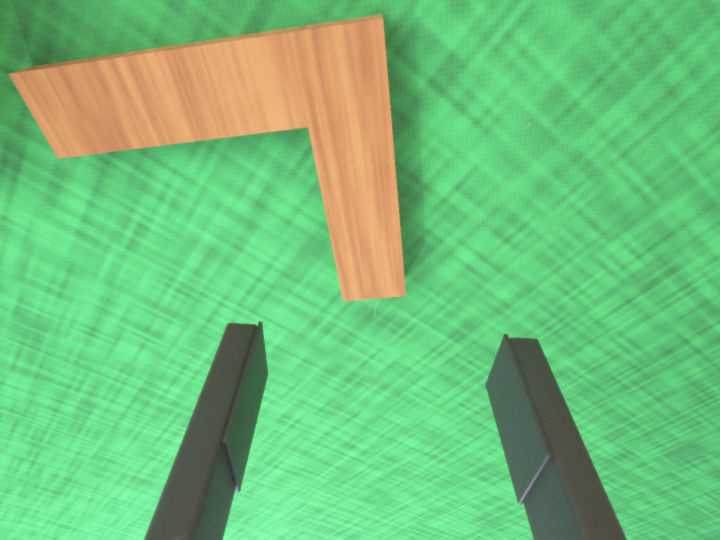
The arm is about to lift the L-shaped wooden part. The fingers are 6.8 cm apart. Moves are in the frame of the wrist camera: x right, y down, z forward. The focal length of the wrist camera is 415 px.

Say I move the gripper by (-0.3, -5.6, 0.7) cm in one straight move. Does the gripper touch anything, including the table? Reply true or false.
false
